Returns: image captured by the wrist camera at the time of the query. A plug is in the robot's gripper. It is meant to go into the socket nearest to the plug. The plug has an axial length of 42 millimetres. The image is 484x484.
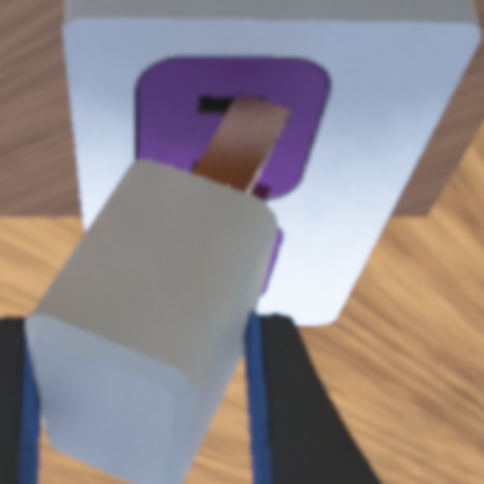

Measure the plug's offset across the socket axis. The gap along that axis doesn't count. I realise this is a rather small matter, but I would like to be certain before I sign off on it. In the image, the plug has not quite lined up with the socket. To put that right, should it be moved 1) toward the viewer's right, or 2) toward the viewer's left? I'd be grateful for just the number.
2
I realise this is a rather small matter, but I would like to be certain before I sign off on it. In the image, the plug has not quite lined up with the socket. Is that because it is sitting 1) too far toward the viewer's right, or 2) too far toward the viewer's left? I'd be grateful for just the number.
1
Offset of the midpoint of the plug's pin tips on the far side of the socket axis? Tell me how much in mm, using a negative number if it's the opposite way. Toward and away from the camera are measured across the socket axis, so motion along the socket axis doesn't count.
-3.8
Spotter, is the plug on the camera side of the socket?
Yes
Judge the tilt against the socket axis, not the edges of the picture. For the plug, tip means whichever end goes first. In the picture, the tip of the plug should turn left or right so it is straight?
left
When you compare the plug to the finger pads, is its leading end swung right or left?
Right
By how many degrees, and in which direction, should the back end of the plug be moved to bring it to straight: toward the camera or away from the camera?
14°, away from the camera
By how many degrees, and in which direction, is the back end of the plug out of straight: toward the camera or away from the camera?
14°, toward the camera
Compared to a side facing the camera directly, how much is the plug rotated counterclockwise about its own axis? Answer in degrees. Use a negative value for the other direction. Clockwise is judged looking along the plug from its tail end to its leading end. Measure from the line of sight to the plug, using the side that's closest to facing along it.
+13
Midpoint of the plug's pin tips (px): [257, 145]
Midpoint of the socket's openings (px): [225, 138]
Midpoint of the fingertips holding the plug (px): [143, 324]
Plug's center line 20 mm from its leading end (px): [194, 259]
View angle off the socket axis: 52°
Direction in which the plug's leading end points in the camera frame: [0.39, -0.76, 0.52]
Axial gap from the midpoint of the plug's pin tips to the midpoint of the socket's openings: 4.4 mm
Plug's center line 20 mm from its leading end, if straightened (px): [269, 289]
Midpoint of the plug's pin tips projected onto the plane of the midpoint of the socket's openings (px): [254, 116]
